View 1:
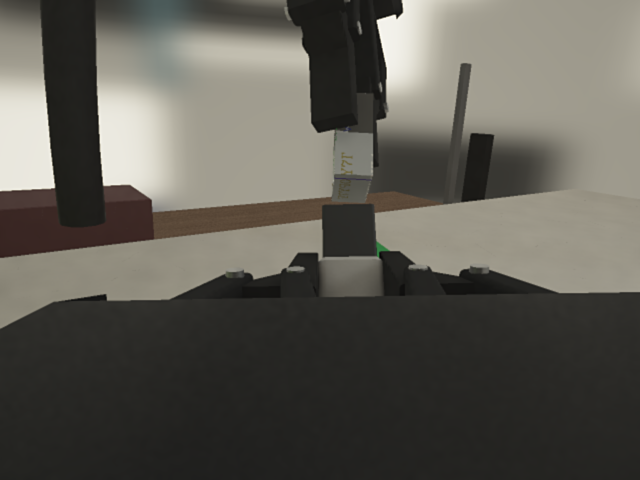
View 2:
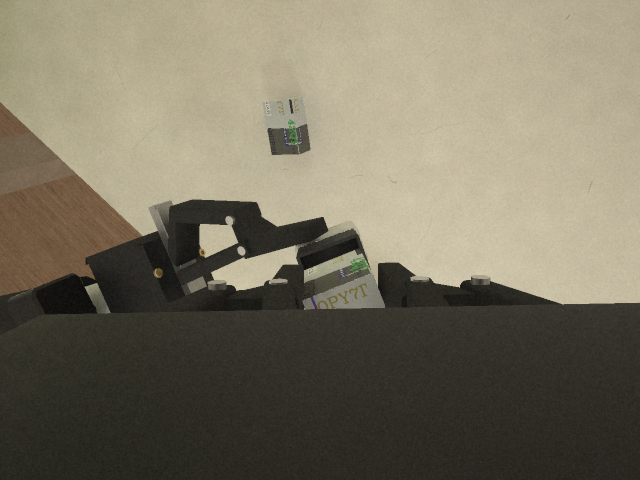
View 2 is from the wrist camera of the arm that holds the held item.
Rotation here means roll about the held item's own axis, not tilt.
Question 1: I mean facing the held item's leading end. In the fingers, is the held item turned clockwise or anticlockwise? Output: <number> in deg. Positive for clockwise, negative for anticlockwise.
21

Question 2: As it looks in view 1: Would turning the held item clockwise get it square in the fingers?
no

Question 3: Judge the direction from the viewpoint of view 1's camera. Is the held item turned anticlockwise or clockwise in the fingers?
clockwise
